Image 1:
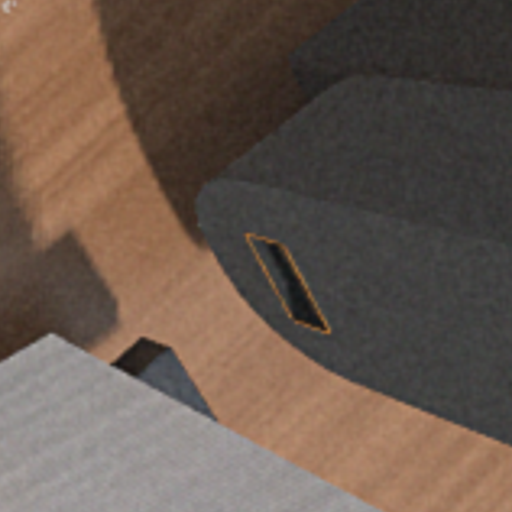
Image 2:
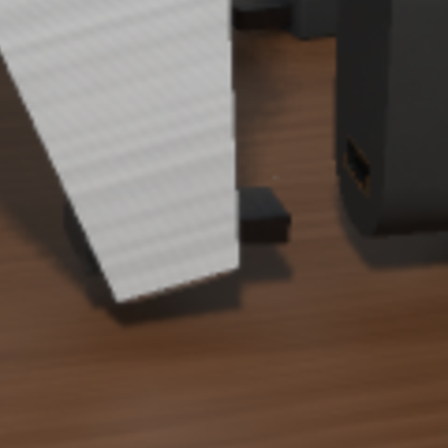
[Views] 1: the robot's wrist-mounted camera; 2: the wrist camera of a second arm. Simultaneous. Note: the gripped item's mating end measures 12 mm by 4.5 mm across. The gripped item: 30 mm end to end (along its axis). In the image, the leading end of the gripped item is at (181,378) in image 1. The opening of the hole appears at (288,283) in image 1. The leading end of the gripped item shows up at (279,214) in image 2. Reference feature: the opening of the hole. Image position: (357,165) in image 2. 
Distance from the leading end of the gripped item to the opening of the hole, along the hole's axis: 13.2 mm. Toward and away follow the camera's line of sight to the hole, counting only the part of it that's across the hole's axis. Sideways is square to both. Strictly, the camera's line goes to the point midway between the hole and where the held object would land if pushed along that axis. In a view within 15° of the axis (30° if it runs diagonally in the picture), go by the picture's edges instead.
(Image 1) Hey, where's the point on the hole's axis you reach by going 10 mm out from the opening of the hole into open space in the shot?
(215,339)
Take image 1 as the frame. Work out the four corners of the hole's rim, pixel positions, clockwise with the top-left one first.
(246,234), (282,245), (329,332), (293,319)
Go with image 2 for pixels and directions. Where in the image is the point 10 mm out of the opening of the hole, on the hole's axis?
(293,170)
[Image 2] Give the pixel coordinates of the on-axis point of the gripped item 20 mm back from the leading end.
(147,218)
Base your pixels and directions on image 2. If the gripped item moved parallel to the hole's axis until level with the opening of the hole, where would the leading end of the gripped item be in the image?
(365,208)
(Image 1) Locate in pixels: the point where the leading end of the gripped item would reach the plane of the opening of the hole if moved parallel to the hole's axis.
(272,307)
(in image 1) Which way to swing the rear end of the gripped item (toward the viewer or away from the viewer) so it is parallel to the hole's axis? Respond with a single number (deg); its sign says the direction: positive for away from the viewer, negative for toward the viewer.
1
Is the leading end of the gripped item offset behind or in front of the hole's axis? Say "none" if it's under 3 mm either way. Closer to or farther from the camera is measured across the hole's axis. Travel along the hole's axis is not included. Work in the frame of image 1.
Behind
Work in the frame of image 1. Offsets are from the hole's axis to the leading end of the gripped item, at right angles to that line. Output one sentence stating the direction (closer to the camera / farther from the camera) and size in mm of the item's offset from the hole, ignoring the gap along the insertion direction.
The item is 7 mm farther from the camera.
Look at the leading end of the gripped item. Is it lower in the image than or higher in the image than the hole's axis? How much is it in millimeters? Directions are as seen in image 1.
Lower, 1 mm
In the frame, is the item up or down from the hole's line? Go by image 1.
It's down from the line in the frame.
